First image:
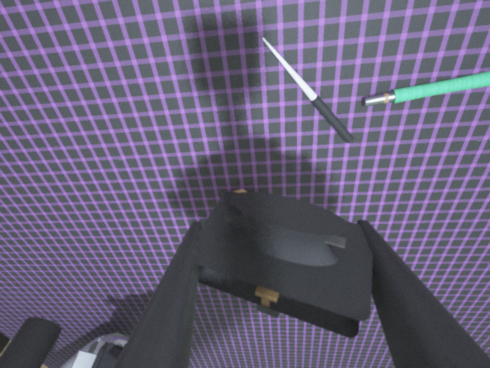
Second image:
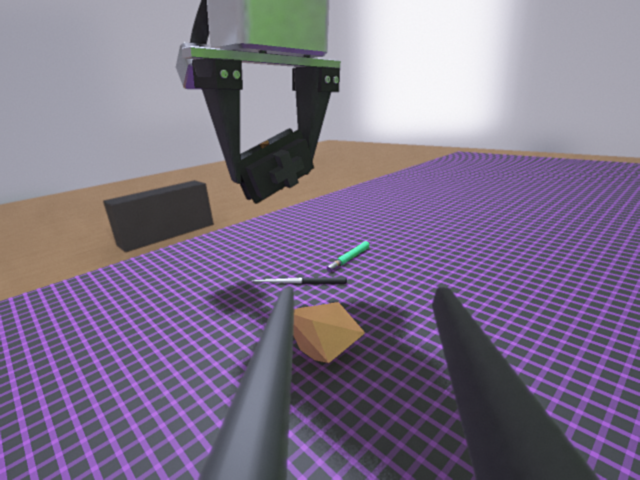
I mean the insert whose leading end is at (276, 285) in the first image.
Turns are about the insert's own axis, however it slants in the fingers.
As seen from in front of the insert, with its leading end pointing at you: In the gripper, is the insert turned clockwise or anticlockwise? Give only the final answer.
Anticlockwise

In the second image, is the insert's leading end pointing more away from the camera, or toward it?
Toward

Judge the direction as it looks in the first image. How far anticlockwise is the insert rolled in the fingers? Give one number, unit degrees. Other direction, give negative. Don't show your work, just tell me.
-21
